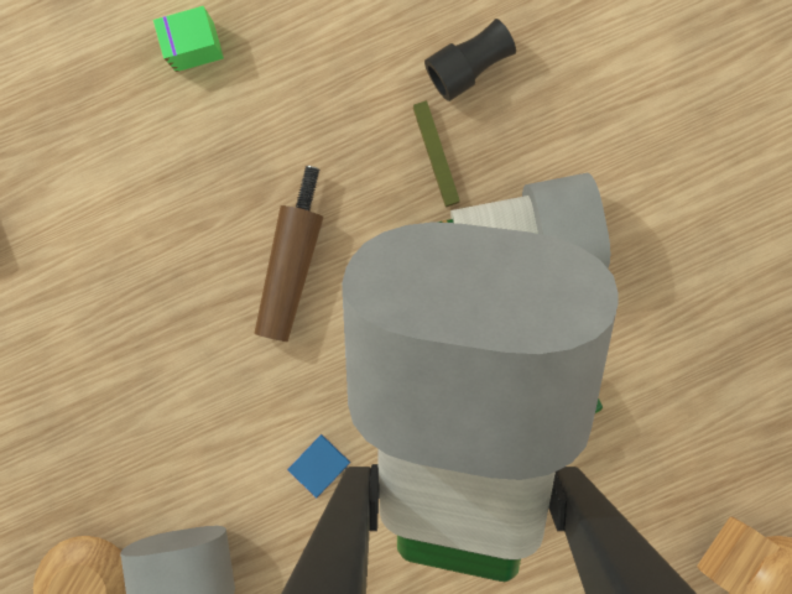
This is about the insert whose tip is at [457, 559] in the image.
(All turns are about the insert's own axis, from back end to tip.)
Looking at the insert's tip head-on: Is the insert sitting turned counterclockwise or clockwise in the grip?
counterclockwise
